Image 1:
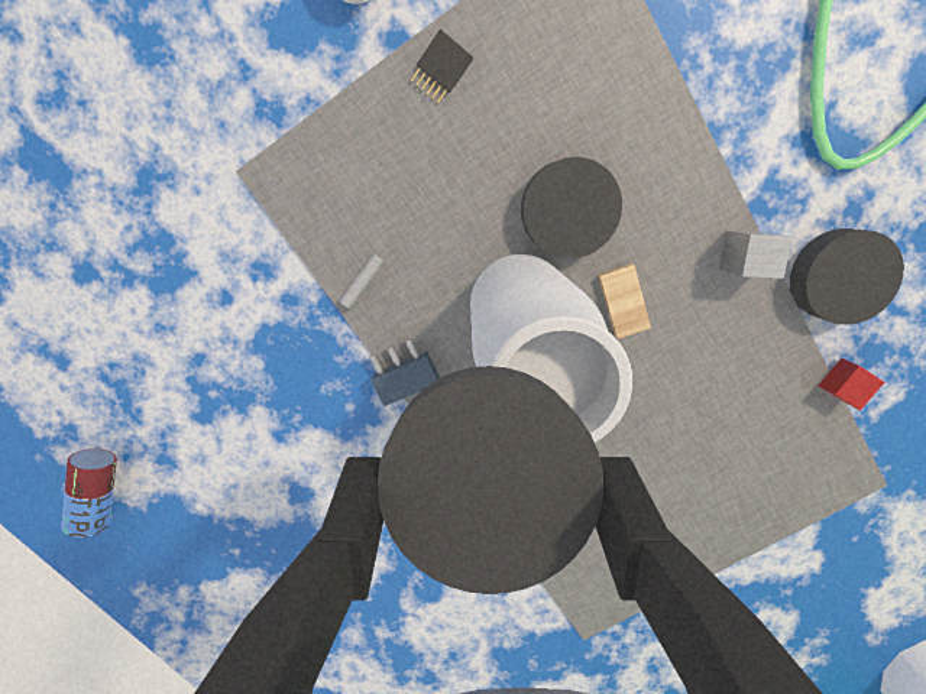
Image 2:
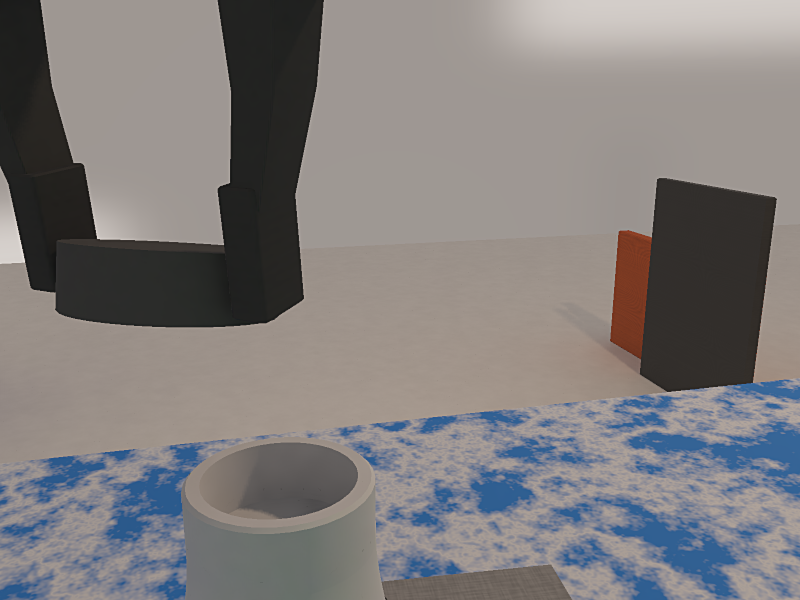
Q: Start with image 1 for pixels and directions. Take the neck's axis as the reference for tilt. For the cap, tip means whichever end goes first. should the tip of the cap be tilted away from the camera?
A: no
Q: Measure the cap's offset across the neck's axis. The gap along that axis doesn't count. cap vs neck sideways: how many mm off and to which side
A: 27.0 mm, left
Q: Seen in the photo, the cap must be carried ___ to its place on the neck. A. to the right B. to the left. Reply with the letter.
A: A
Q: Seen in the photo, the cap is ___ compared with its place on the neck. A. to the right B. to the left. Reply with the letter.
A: B
